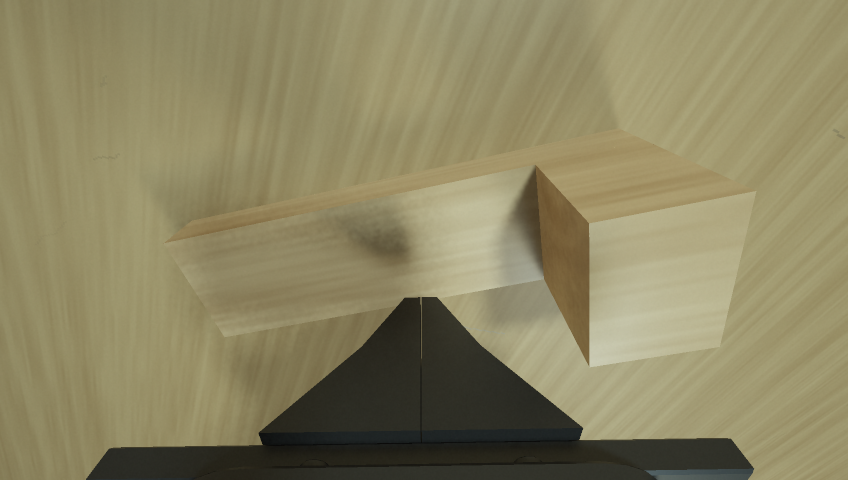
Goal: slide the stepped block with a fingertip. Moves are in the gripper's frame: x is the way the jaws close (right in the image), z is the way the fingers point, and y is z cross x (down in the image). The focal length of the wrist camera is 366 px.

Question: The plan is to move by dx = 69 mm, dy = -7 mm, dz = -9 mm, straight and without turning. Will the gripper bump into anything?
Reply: Yes.

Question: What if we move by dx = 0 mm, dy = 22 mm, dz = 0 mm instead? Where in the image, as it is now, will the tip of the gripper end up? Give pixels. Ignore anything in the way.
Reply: (421, 357)
